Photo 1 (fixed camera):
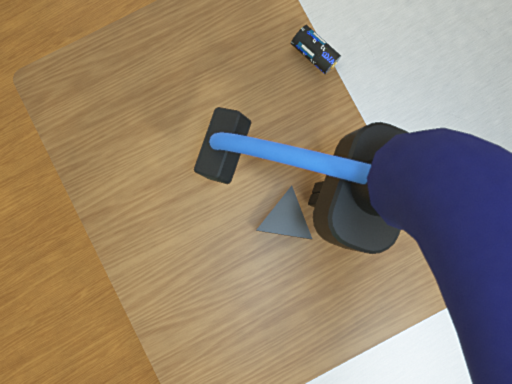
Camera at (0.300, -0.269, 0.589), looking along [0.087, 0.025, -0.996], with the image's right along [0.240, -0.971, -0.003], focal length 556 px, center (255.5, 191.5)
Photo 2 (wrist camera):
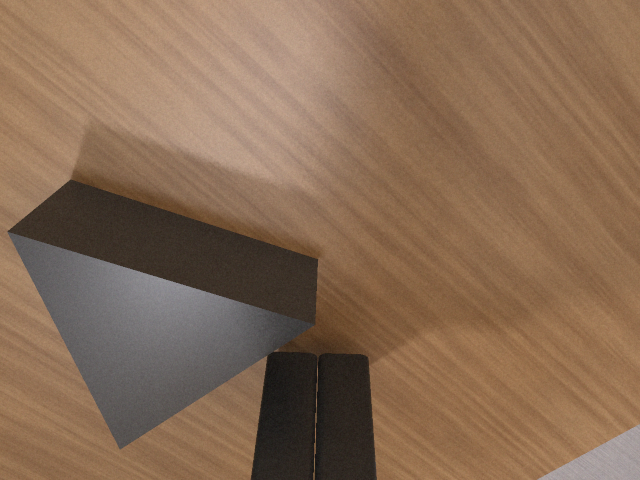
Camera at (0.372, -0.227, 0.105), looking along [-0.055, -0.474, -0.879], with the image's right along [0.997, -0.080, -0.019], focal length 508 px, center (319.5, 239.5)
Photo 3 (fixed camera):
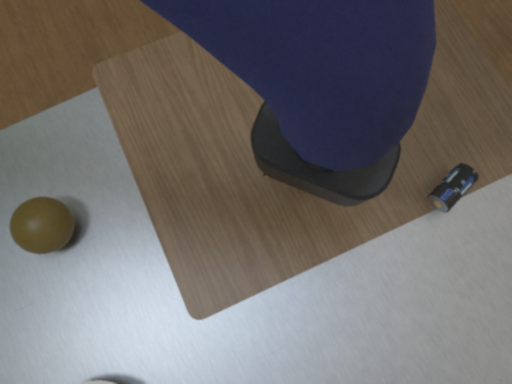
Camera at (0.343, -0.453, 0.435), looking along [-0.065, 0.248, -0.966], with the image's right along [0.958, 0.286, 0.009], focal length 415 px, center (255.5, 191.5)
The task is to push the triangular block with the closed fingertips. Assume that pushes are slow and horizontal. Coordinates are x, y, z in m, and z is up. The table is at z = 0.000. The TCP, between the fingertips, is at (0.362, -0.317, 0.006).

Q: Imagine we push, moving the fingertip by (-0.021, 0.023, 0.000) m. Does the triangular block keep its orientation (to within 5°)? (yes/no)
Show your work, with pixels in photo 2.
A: The push goes from (317, 367) to (221, 298).
In photo 2, it goes mostly left.
The center of mass is at (167, 308). Projected to the push's height, it's at (175, 290).
The push's line passes above the center of mass.
Pushing left, above the center of mass, turns it counterclockwise.
Answer: no

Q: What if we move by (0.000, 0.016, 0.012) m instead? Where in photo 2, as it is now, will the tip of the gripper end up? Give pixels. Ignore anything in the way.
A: (310, 350)
